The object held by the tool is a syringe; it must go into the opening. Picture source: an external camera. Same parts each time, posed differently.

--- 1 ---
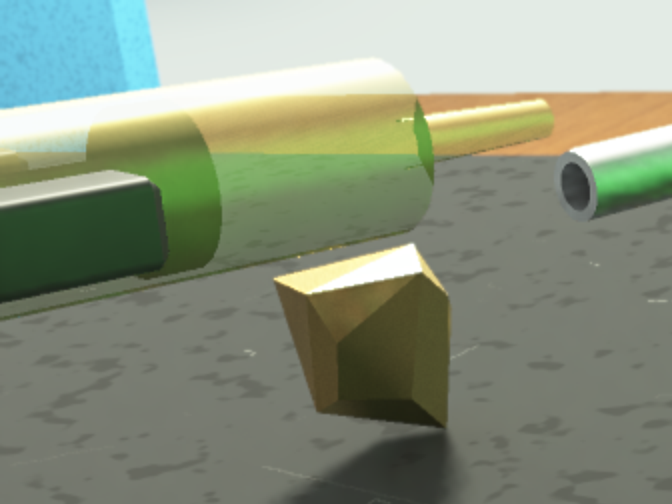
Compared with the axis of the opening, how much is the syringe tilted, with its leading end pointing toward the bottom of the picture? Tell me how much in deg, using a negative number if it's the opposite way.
2
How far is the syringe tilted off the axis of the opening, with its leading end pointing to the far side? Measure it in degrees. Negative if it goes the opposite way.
4

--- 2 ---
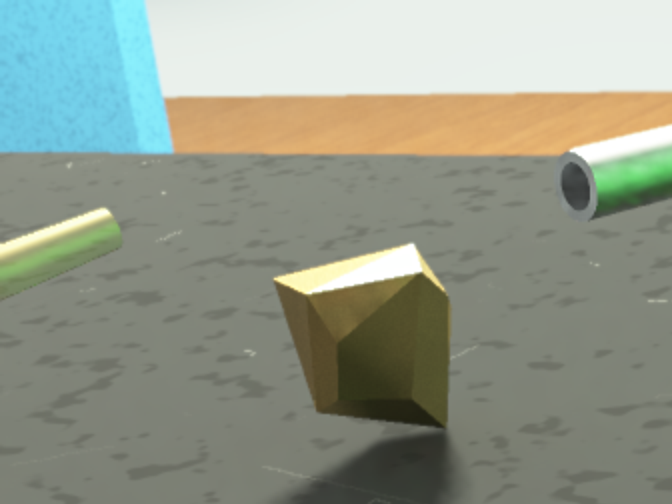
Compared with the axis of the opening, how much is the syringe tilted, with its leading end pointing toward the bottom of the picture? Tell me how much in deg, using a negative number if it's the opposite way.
-8
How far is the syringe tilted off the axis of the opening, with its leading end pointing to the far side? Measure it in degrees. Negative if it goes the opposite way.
1

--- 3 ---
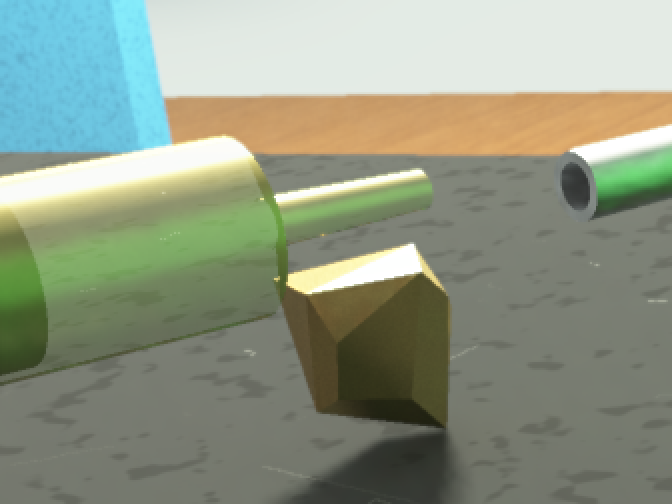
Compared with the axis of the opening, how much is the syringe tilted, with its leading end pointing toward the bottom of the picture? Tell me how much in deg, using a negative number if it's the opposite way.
1
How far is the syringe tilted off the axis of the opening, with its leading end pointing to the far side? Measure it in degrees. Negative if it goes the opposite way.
2
